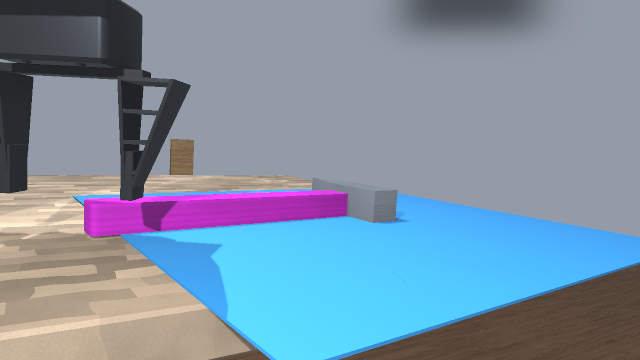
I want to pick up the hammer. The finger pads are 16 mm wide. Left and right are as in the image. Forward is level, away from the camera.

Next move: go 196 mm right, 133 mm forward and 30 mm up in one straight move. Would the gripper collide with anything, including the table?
No
